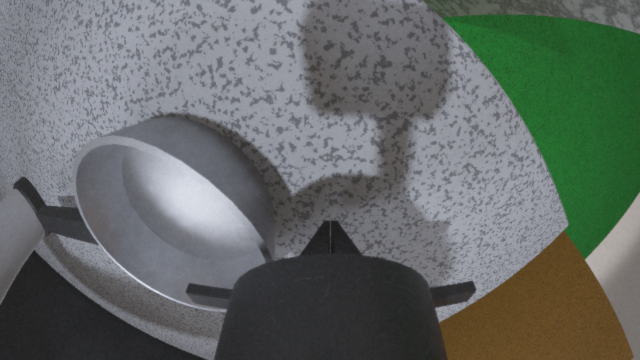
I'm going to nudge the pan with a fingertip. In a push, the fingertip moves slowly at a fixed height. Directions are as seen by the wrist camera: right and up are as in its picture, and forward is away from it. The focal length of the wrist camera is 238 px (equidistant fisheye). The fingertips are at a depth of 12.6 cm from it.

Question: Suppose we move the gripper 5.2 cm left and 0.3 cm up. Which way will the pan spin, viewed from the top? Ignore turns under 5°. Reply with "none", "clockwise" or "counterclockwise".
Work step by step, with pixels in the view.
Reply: The push goes from (330, 225) to (237, 219).
In the view, it goes mostly left.
The center of mass is at (162, 217). Projected to the push's height, it's at (167, 210).
The push's line passes through the center of mass.
Pushing left, through the center of mass, slides it with almost no turn.
Answer: none
